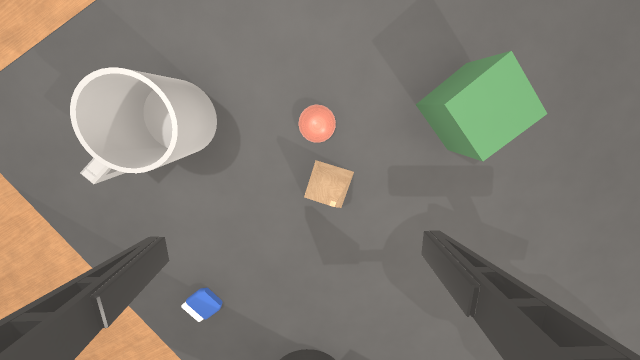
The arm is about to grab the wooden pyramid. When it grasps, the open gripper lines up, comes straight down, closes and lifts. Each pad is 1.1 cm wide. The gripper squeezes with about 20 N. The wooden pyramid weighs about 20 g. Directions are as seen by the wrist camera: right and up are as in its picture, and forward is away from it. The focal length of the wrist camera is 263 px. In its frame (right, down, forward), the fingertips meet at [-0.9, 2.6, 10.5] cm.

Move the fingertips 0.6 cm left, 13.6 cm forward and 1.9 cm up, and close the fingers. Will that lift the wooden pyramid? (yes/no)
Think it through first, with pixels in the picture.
Open fingertips: [247, 188] and [357, 186]
Their height above the table: 2.6 cm
Way in: clear.
The fingers overlap it by 2.8 cm from their tips.
Width at the pads: 2.2 cm
Once gripped, the pads press on it about 20° from head-on.
Weight: about 20 g
Center of mass: [329, 189], 0.5 cm horizontally from the middle of where it's gripped
The pads can hold that.
Answer: yes

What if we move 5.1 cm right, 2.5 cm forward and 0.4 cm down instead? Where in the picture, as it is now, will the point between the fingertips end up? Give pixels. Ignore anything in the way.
[403, 240]
